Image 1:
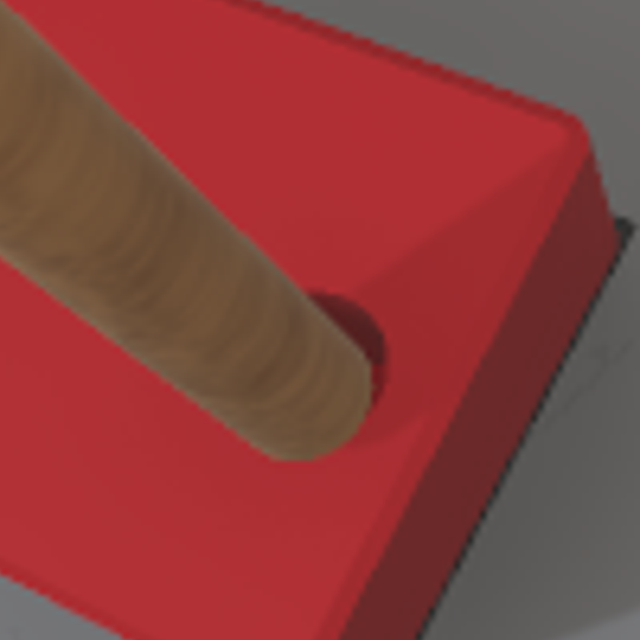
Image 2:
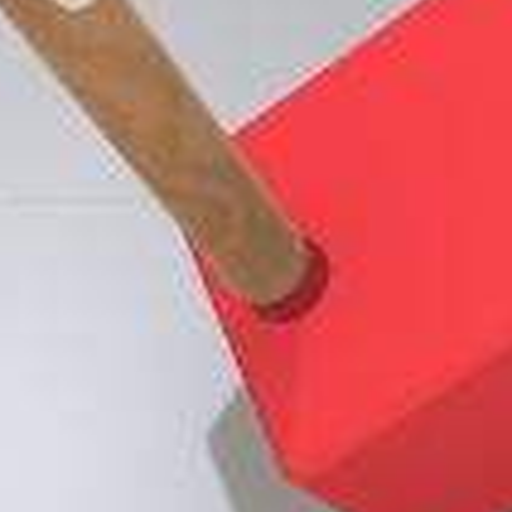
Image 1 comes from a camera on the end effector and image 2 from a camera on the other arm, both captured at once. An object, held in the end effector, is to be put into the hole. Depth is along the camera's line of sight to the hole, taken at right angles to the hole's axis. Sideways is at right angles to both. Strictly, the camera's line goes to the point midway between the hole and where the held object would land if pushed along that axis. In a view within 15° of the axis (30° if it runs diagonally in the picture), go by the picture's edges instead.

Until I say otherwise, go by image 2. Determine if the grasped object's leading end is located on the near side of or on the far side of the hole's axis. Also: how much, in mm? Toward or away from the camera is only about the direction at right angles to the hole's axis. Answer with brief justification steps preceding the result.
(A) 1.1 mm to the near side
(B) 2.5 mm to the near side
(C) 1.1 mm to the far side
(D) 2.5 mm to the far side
Image 2: tip at (266, 263), hole at (288, 280)
Image 1: tip at (303, 393), hole at (311, 366)
Let g be the gap along the axis, d the offset away from image 2's camera, and s the offset downward in image 2
s ≈ 0.0 mm
In image 2 it looks 3.5 mm out along the axis: 0.63 g + 0.77 d = 3.5
In image 1 it looks -0.9 mm out along the axis: 0.25 g - 0.6 d - 0.76 s = -0.9
Solving: g = 2.5 mm, d = 2.5 mm
=> D
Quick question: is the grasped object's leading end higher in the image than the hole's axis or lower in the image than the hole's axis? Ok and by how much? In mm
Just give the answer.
0.0 mm
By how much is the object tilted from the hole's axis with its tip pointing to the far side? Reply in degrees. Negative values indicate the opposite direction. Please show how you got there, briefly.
If it were straight, the object would be seen about 40° from end-on
It's seen about 32° from end-on
Its back end leans 40 - 32 = 8° to the near side, so its tip points to the far side
=> 8
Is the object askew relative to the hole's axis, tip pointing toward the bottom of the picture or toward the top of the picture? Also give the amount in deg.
Down, 9°
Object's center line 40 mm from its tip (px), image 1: (84, 207)
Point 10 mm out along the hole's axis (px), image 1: (284, 345)
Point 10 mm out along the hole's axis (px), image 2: (247, 249)
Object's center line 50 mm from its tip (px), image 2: (113, 66)
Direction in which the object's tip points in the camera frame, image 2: [0.26, 0.39, 0.88]
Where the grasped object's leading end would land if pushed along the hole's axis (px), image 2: (276, 270)
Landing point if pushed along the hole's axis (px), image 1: (309, 398)
